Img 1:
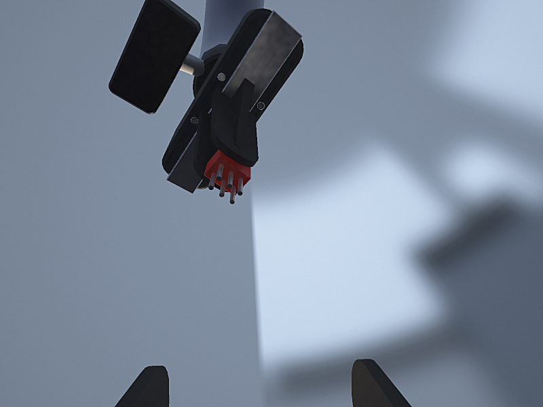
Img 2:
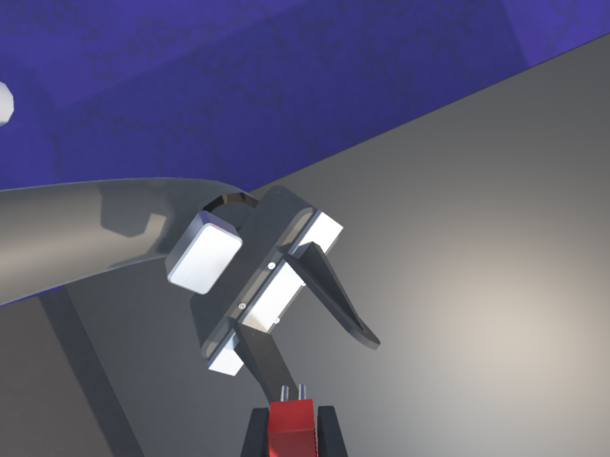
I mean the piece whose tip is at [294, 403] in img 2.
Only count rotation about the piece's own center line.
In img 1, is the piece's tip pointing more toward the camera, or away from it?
toward
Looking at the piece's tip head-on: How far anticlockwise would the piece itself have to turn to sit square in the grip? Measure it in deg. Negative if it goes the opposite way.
4.3
